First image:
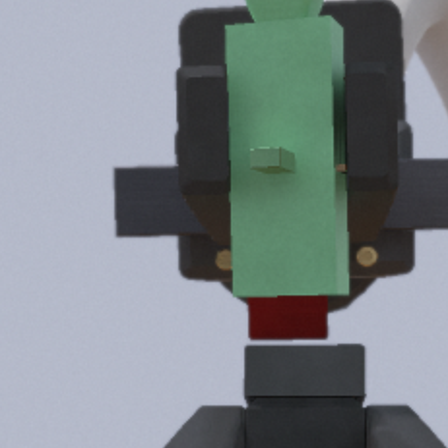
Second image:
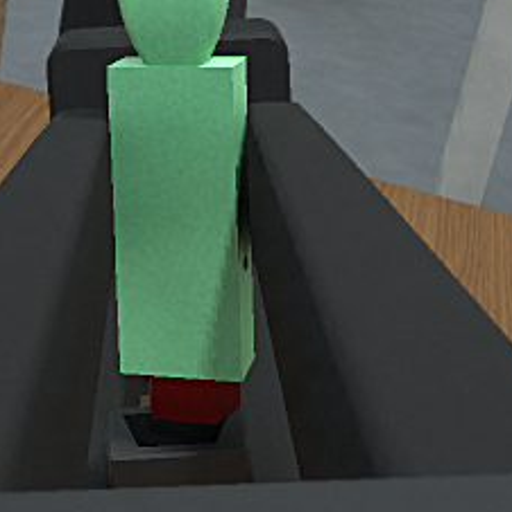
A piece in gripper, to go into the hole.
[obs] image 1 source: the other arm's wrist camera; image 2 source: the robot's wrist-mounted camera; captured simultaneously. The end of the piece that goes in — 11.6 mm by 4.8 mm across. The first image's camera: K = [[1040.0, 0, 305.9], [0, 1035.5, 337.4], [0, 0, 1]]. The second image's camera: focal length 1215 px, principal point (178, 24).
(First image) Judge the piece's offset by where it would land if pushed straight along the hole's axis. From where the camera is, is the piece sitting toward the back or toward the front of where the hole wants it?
front
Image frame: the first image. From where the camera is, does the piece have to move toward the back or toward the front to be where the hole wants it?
back
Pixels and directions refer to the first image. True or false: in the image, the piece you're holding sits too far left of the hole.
True
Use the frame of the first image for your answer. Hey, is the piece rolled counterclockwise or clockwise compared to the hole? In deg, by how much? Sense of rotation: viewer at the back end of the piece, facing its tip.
15° clockwise
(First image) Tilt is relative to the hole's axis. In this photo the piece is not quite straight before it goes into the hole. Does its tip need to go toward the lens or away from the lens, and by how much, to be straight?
Toward the lens, 15°
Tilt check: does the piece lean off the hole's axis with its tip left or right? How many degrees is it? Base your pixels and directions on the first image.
1° right
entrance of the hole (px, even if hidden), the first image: (304, 350)
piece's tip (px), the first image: (292, 339)
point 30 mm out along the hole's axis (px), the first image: (304, 152)
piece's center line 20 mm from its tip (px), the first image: (289, 198)
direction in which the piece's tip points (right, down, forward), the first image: [0.02, 1.00, 0.05]
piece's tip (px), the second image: (189, 413)
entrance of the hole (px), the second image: (176, 427)
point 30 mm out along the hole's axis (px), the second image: (162, 216)
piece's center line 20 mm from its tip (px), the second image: (184, 257)
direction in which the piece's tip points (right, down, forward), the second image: [0.04, 0.99, 0.12]
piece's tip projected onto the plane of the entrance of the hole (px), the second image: (190, 423)
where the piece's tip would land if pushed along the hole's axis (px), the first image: (292, 349)
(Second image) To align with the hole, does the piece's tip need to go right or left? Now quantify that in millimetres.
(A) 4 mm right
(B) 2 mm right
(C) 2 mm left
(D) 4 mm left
C
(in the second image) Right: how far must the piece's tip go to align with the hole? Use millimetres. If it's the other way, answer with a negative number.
-2
